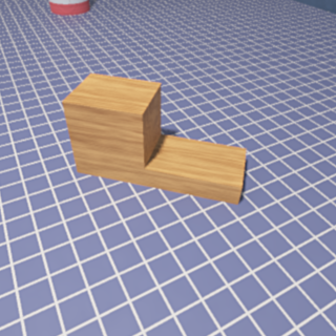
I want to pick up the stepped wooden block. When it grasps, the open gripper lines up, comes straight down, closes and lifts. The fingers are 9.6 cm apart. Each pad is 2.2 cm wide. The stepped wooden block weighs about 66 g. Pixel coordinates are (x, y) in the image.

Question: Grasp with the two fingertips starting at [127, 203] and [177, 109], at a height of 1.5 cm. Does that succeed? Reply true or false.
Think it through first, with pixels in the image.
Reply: Way in: clear.
The fingers overlap it by 3.6 cm from their tips.
Width at the pads: 3.5 cm
Once gripped, the pads press on it head-on.
Weight: about 66 g
Center of mass: [138, 138], 0.8 cm horizontally from the middle of where it's gripped
The pads can hold that.
Answer: true
